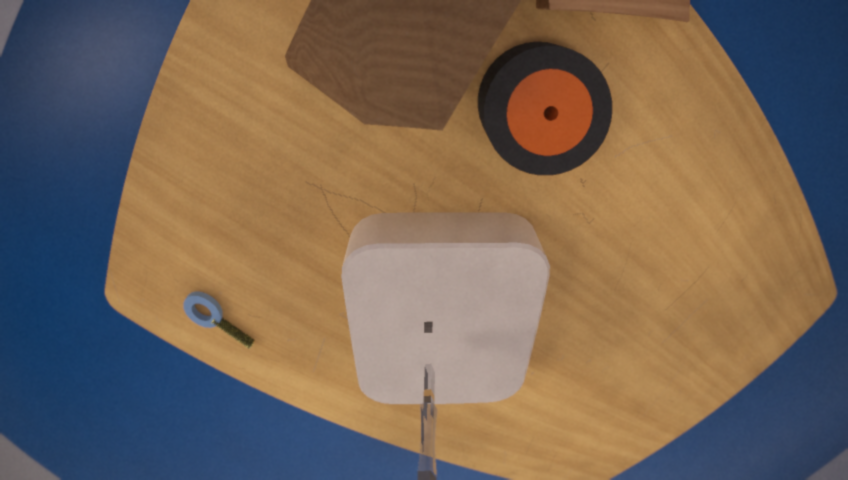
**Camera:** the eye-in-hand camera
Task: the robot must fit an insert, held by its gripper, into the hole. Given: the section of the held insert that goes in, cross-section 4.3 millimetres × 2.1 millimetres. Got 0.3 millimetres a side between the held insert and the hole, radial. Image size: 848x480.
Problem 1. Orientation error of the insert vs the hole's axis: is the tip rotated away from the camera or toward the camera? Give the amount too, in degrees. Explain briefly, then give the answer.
If it were straight, the insert would be seen about 50° from end-on
It's seen about 58° from end-on
Its back end leans 58 - 50 = 8° away from the camera, so its tip points toward the camera
Answer: toward, 8°
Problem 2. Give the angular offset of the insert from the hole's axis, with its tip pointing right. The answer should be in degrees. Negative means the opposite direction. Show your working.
Tip at (429, 366)
30 mm back along its center line: (427, 463)
If it were straight, that would be at (432, 456)
The difference has a component of 5.1 px left
At about 4.0 px/mm, that's 5.1 / 4.0 = 1.3 mm
Its back end leans asin(1.3 / 30) = 2° that way, so its tip points right
Answer: 2
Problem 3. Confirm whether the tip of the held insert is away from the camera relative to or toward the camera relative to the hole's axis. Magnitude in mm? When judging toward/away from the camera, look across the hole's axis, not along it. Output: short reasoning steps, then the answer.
Tip at (429, 366), hole at (428, 327)
Gap along the axis ≈ 13.7 mm
Pushed straight in, it lands at (428, 334)
Its miss has a component of 6.9 px away from the camera
Scale that way ≈ 2.24 px/mm
Offset = 6.9 / 2.24 = 3.1 mm
Answer: away, 3.1 mm
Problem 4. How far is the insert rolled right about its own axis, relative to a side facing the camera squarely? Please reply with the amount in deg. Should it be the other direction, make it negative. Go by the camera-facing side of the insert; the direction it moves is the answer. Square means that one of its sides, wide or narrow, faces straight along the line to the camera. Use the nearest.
-14
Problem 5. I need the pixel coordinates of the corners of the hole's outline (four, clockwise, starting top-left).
(424, 321), (432, 321), (432, 332), (424, 333)
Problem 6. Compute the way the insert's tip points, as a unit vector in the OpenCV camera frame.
[0.03, -0.65, 0.76]
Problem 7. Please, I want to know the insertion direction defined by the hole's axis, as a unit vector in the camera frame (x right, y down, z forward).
[-0.01, -0.53, 0.85]
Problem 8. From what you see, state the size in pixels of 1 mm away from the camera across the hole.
2.3
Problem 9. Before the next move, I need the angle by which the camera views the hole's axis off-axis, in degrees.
44°
